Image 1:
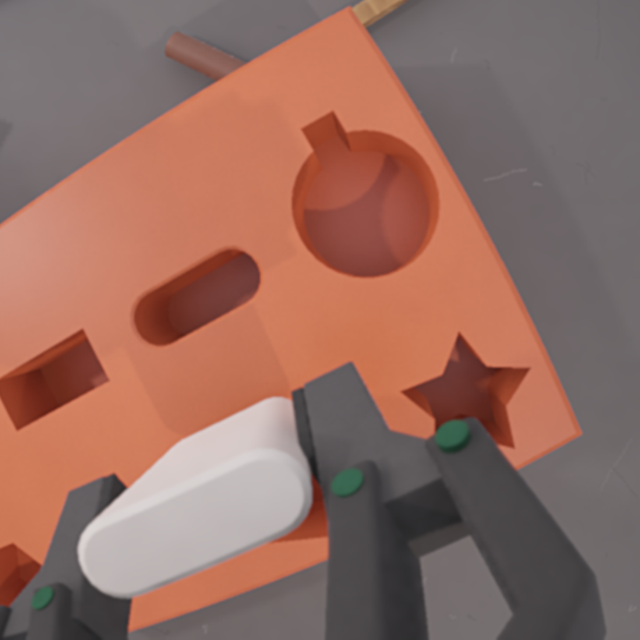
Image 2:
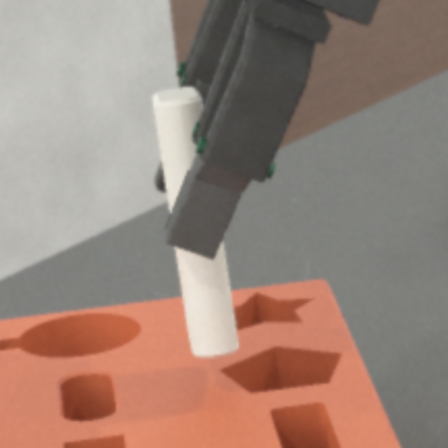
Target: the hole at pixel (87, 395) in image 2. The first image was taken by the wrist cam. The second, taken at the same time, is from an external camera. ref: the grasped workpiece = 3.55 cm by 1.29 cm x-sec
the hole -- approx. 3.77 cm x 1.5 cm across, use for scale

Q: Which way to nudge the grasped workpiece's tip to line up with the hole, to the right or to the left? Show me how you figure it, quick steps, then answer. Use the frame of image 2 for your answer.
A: Tip at (214, 346), hole at (87, 395)
Gap along the axis ≈ 11.6 mm
Pushed straight in, it lands at (218, 383)
Its miss has a component of 131.0 px to the right
Scale that way ≈ 3.52 px/mm
Offset = 131.0 / 3.52 = 37.2 mm
Answer: Left
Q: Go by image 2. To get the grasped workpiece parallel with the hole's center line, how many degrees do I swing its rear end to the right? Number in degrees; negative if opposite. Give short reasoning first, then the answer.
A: Tip at (214, 346)
50 mm back along its center line: (188, 173)
If it were straight, that would be at (195, 178)
The difference has a component of 5.7 px to the left
At about 3.61 px/mm, that's 5.7 / 3.61 = 1.6 mm
Its rear end leans asin(1.6 / 50) = 2° that way, so its tip points to the right
Answer: 2
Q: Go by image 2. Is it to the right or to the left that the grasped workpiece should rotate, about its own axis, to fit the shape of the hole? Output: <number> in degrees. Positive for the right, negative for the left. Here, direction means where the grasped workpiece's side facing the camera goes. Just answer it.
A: 1
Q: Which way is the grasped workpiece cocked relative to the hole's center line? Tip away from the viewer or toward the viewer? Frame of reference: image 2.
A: Toward
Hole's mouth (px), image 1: (194, 298)
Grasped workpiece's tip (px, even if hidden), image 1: (235, 442)
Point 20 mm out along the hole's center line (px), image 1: (171, 302)
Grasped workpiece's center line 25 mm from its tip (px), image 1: (225, 462)
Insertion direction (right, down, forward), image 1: [0.23, -0.06, 0.97]
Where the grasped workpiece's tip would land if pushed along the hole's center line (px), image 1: (245, 431)
